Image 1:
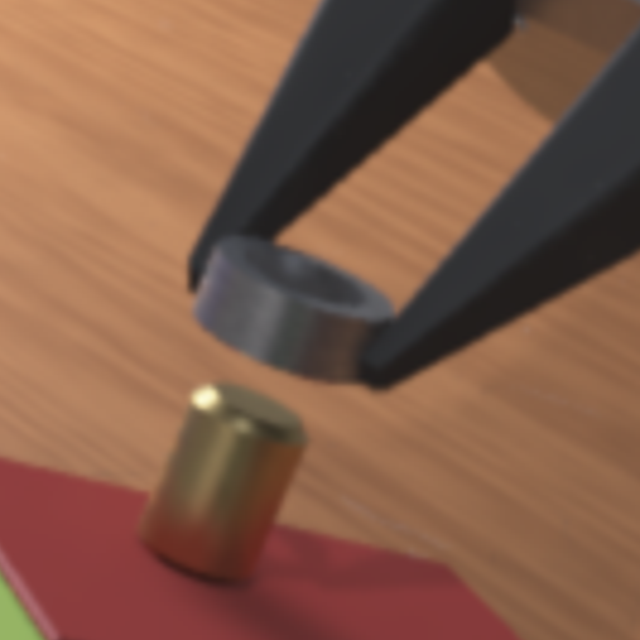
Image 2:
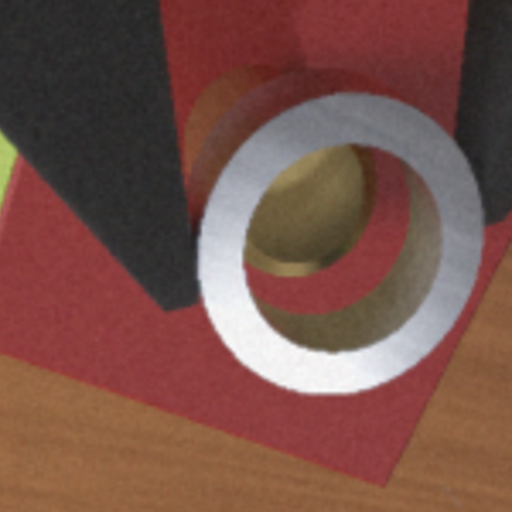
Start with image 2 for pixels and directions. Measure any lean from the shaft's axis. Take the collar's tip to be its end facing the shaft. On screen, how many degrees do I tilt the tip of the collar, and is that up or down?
3°, down

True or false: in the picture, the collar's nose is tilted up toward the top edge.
True

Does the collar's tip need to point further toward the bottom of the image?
Yes
